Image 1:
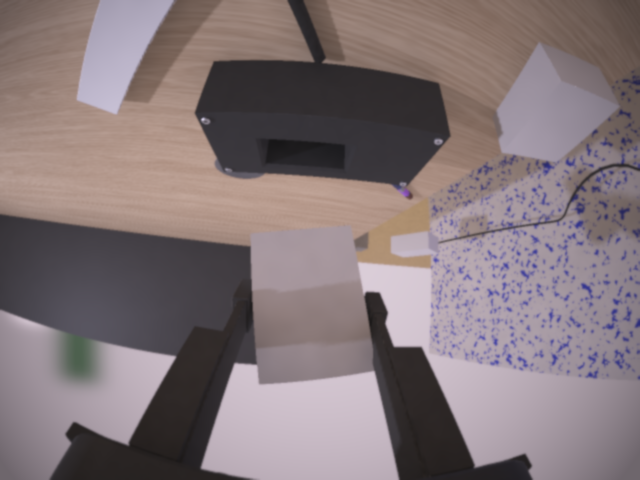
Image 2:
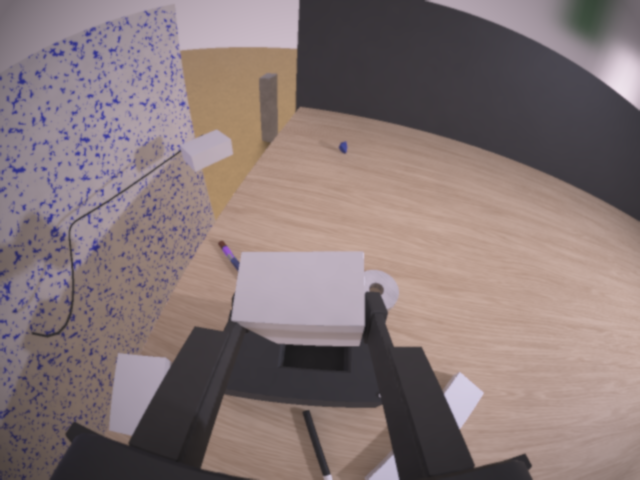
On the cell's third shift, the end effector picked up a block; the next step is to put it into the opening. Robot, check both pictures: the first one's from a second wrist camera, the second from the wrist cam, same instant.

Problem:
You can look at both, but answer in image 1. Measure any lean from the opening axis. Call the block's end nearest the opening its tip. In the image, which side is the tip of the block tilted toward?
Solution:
Left

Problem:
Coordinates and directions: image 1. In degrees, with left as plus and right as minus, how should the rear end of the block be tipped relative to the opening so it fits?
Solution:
+9°

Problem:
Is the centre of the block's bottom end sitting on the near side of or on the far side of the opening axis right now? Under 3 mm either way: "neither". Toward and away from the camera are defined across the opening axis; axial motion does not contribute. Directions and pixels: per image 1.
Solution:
neither

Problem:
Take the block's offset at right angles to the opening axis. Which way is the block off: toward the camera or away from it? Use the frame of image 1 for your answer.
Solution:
Away from the camera, 1.6 mm.

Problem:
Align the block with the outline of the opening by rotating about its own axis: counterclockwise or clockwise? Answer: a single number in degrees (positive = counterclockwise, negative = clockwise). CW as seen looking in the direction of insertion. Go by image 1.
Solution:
0

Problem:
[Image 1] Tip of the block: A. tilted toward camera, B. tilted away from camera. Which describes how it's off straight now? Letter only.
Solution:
B

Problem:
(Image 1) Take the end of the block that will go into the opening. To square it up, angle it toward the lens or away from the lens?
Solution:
Toward the lens
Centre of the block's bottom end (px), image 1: (301, 242)
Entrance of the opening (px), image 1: (305, 156)
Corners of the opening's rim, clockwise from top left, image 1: (259, 140), (353, 147), (344, 171), (264, 166)
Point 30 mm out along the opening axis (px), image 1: (301, 201)
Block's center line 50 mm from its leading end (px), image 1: (310, 330)
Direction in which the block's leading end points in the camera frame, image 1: [-0.12, -0.89, 0.44]
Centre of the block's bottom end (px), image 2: (318, 322)
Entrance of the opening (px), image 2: (315, 349)
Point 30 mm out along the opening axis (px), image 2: (318, 337)
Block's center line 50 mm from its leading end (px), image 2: (306, 302)
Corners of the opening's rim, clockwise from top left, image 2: (284, 329), (349, 334), (348, 370), (280, 365)
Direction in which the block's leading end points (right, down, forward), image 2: [0.11, 0.46, 0.88]
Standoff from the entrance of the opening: 54.2 mm
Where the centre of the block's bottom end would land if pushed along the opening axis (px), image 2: (314, 348)
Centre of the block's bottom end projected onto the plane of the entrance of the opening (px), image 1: (307, 158)

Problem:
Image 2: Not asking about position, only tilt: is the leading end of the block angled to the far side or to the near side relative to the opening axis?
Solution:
Far side
